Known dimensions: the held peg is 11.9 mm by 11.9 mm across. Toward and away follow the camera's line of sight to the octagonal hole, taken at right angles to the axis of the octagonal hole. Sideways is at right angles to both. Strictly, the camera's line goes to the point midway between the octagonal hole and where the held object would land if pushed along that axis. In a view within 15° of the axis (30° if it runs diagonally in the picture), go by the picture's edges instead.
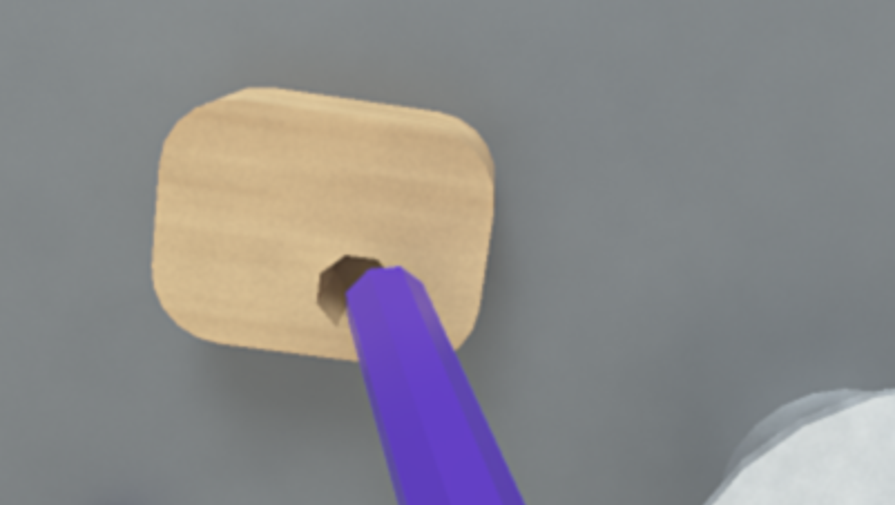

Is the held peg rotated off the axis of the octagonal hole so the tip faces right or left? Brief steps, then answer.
Tip at (384, 299)
30 mm back along its center line: (428, 418)
If it were straight, that would be at (350, 390)
The difference has a component of 83.4 px right
At about 8.06 px/mm, that's 83.4 / 8.06 = 10.3 mm
Its back end leans asin(10.3 / 30) = 20° that way, so its tip points left
Answer: left

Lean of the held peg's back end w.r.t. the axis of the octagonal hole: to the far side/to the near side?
far side

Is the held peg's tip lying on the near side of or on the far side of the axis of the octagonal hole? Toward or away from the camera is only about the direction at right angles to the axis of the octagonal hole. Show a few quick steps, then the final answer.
Tip at (384, 299), octagonal hole at (356, 293)
Gap along the axis ≈ 3.1 mm
Pushed straight in, it lands at (387, 291)
Its miss has a component of 12.7 px to the near side
Scale that way ≈ 5.88 px/mm
Offset = 12.7 / 5.88 = 2.2 mm
Answer: near side

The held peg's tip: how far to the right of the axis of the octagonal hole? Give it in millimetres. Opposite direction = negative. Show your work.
Tip at (384, 299), octagonal hole at (356, 293)
Gap along the axis ≈ 3.1 mm
Pushed straight in, it lands at (387, 291)
Its miss has a component of 27.4 px right
Scale that way ≈ 6.23 px/mm
Offset = 27.4 / 6.23 = 4.4 mm
Answer: 4.4
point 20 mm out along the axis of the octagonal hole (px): (332, 346)
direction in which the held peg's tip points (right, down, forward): [-0.33, -0.34, 0.88]
